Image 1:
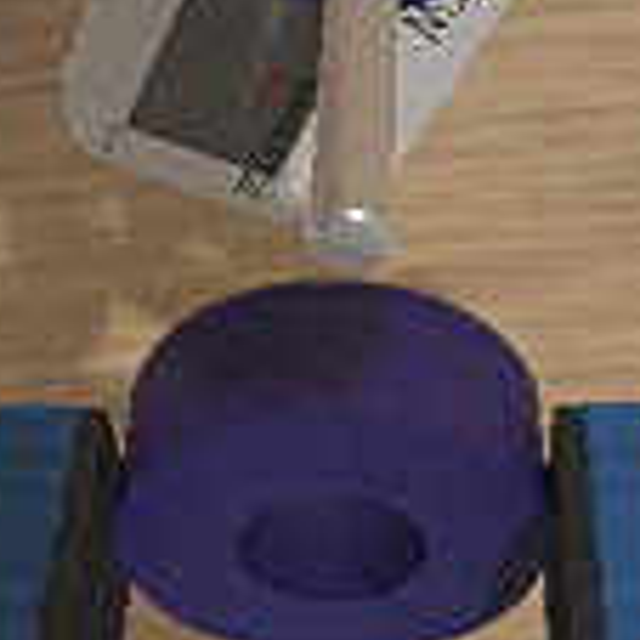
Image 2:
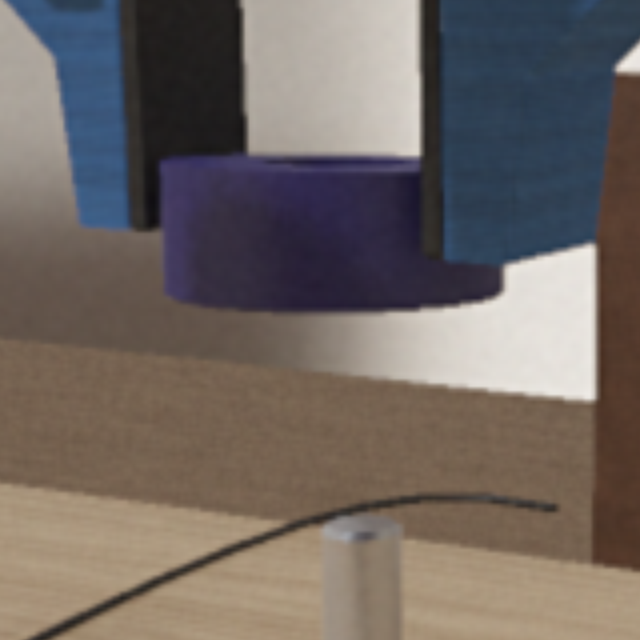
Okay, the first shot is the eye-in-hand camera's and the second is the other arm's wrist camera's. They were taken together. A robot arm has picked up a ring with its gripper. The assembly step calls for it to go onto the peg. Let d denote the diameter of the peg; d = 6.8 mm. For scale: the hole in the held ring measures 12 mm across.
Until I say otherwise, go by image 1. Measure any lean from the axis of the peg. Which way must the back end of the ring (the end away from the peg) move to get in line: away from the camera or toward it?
Toward it
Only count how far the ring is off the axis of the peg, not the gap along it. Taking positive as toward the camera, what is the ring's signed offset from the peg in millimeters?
+2.9 mm
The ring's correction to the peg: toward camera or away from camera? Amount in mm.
Away from camera, 2.9 mm.
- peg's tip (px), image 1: (349, 246)
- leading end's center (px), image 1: (335, 418)
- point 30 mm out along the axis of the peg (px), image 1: (333, 564)
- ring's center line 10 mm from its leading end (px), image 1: (332, 542)
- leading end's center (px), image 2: (337, 293)
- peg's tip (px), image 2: (361, 523)
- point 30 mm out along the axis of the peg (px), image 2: (357, 169)
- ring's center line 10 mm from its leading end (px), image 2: (336, 170)
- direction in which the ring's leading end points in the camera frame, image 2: [-0.02, 0.99, 0.13]
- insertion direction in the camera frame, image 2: [-0.02, 0.99, 0.17]
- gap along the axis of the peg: 20.1 mm
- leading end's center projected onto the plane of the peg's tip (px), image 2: (341, 531)
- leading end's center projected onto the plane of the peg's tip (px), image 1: (345, 218)
